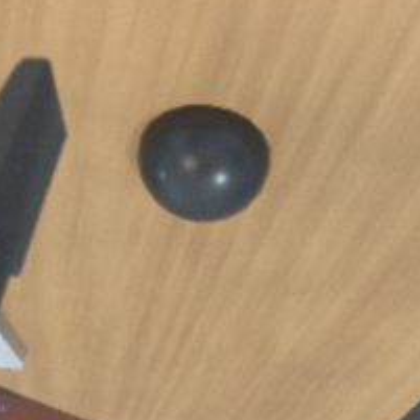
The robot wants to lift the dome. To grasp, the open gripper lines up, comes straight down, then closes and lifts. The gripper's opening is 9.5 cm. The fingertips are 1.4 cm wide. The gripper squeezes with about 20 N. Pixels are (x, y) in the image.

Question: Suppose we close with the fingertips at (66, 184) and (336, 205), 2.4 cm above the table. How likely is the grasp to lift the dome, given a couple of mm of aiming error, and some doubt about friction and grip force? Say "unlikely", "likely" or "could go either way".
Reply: unlikely
